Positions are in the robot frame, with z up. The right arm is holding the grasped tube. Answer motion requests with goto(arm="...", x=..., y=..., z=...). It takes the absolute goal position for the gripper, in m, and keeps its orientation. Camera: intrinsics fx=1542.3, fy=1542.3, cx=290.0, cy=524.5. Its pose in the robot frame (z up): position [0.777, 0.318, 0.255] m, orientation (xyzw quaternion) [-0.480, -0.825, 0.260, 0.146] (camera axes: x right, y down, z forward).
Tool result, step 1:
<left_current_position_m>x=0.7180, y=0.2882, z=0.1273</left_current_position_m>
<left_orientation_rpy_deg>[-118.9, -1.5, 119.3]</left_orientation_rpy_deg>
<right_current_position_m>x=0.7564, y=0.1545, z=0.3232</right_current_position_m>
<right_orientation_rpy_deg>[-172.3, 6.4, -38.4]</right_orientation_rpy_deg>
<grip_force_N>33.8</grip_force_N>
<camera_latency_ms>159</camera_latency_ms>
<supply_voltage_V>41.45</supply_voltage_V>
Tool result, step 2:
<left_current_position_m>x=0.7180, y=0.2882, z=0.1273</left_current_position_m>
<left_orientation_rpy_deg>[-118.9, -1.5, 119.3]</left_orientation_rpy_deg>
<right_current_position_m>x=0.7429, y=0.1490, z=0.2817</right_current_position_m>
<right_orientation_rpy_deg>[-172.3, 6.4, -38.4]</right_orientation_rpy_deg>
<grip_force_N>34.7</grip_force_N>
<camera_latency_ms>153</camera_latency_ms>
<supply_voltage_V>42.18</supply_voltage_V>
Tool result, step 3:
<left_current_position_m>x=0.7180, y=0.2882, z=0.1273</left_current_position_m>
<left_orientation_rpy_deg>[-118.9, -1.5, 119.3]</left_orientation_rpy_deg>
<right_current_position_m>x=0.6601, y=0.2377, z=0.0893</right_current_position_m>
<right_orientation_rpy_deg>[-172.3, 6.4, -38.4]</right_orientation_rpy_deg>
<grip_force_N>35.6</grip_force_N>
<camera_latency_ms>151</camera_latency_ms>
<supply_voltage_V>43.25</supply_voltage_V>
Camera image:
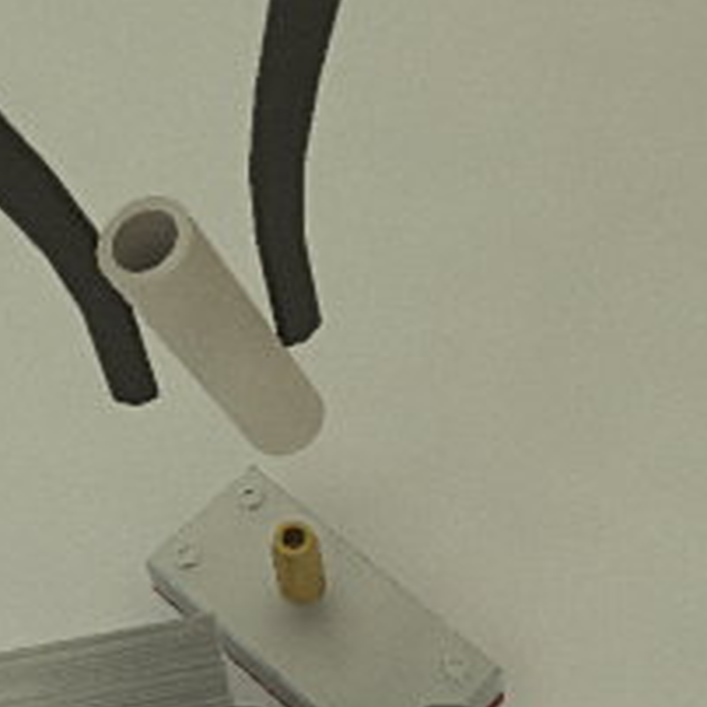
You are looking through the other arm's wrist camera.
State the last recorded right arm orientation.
[-172.3, 6.4, -38.4]
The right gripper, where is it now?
x=0.6601, y=0.2377, z=0.0893
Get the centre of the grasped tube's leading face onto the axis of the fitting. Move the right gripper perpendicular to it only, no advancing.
goto(arm="right", x=0.6638, y=0.2380, z=0.0889)
